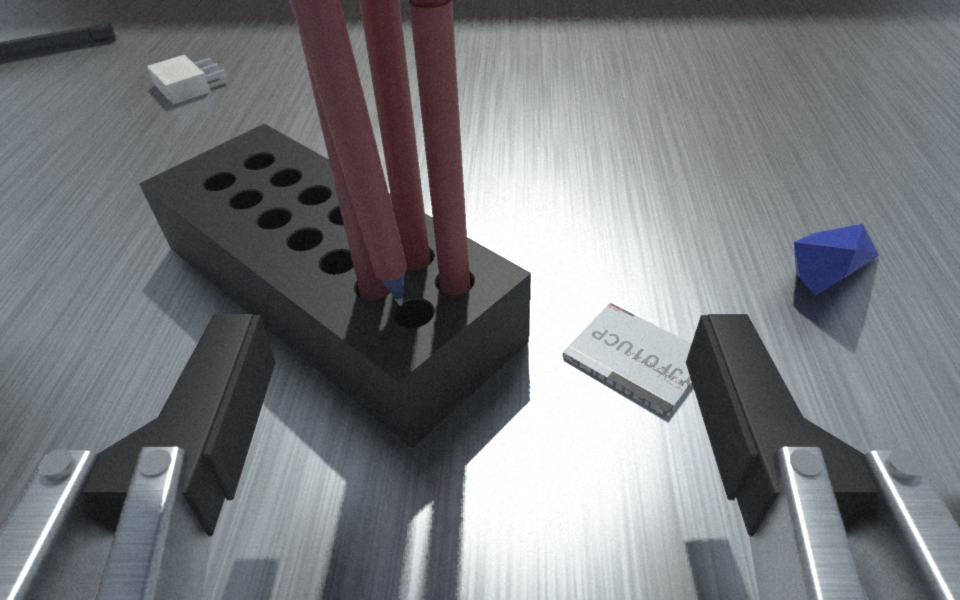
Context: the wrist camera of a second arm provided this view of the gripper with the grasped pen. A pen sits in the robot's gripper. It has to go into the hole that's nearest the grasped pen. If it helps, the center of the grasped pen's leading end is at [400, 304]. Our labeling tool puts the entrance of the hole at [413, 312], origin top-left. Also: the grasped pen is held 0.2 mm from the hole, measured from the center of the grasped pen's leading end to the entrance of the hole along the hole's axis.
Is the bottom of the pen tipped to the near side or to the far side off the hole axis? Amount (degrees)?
2 degrees to the far side

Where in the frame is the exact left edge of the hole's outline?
[394, 315]

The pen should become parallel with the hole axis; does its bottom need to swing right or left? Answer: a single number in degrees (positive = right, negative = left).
-4

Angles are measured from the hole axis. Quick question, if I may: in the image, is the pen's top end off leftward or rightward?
It is off 4° leftward.

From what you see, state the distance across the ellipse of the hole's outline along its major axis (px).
39

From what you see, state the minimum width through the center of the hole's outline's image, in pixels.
28

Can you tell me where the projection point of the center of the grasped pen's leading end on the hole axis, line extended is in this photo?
[413, 312]

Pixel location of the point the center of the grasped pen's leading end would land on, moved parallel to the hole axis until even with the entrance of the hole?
[400, 305]

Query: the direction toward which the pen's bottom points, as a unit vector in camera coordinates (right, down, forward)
[0.09, 0.67, 0.74]

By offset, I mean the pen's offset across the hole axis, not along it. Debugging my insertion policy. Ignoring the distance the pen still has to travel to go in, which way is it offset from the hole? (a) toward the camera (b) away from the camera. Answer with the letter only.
b

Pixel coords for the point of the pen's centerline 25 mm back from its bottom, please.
[378, 226]

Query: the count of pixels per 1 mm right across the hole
4.2
